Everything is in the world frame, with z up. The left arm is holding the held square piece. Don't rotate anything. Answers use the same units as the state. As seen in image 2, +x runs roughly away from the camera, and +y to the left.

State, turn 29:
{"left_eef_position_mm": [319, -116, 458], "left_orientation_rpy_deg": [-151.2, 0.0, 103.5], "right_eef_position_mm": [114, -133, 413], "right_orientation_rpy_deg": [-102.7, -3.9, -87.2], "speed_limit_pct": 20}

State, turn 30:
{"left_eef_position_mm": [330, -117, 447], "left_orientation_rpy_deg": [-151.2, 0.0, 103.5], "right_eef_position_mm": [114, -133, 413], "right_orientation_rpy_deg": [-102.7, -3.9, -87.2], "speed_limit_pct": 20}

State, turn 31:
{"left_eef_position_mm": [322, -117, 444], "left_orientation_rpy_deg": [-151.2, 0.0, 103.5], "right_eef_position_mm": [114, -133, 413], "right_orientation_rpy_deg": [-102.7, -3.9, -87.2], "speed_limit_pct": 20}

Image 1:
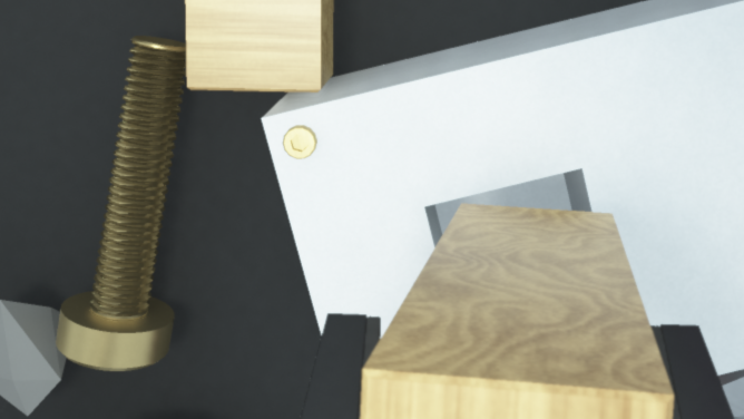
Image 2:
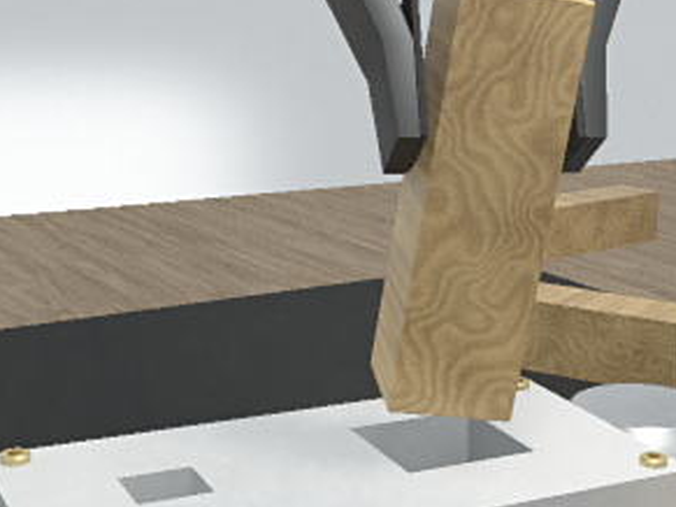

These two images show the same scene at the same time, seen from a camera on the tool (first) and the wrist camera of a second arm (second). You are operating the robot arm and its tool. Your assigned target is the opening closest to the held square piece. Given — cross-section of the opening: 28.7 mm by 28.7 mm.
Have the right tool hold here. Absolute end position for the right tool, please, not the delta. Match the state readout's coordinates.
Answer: [114, -133, 413]
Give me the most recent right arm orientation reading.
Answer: [-102.7, -3.9, -87.2]
